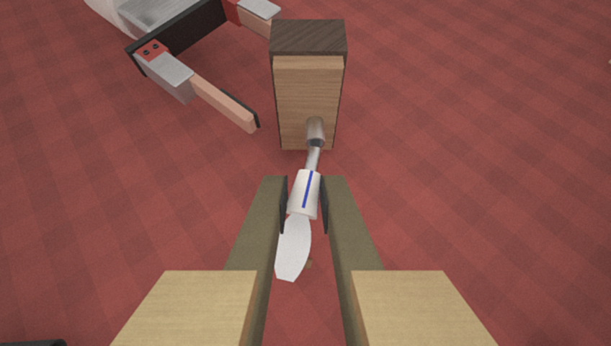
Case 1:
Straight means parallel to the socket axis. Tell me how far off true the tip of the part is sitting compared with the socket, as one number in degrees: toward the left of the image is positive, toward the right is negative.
-13°
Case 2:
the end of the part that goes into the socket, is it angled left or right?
right
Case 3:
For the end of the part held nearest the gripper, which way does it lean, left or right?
left
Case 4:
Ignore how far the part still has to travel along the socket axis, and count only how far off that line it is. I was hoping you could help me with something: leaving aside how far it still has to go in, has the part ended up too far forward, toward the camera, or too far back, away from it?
back
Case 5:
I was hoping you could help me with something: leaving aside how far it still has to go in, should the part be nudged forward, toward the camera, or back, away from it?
forward
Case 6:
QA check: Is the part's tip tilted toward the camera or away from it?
The tip is tilted 13° toward the camera.
